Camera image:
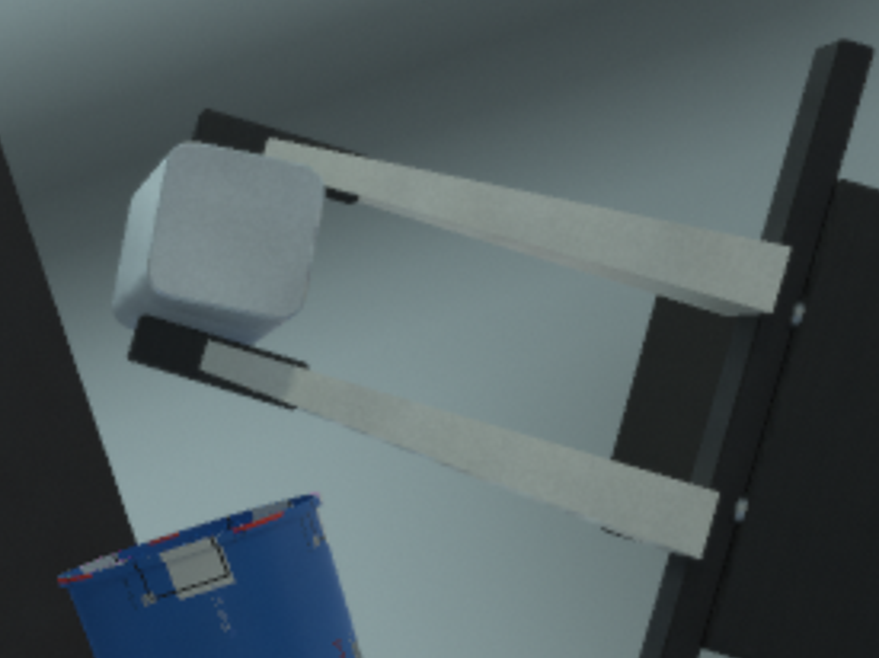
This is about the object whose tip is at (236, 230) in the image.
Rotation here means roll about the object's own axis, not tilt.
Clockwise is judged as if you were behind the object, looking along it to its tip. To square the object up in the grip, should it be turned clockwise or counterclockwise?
counterclockwise
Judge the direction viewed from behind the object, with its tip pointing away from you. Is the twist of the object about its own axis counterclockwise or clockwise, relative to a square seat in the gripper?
clockwise
